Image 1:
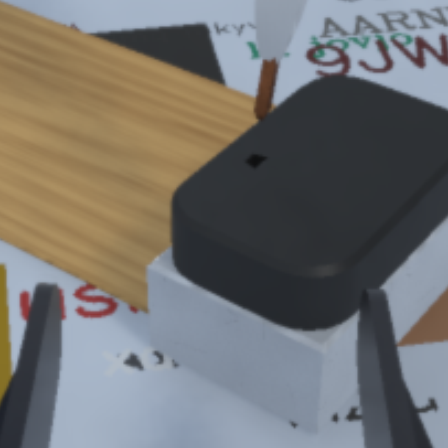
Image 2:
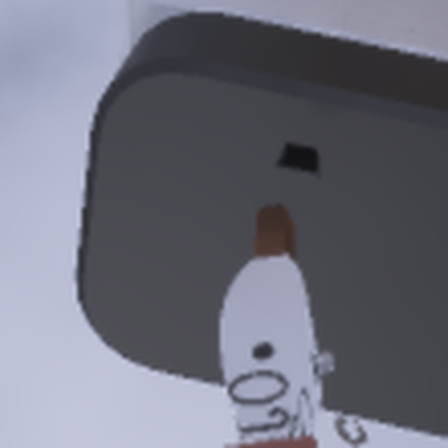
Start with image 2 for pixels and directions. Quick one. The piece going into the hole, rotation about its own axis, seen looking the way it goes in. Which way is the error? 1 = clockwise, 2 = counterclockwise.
2
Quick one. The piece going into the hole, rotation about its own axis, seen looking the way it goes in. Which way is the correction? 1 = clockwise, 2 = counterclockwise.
1
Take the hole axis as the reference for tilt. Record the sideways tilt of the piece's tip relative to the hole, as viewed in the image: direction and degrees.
Left, 11°
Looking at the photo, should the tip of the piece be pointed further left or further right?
It should be pointed further right.
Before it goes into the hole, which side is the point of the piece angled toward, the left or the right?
It's angled toward the left.
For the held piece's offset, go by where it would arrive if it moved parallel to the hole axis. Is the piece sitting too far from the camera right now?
Yes
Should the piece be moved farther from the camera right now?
No
